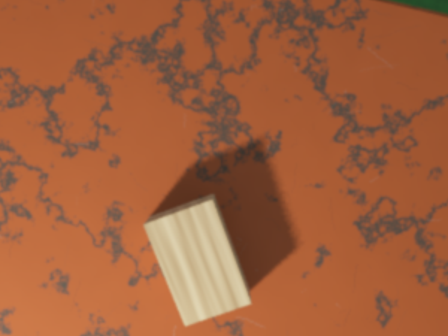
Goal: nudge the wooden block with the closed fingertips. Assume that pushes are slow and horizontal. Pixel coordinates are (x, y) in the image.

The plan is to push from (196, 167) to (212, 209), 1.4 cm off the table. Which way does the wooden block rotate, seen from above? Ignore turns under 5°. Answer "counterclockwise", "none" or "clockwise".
clockwise
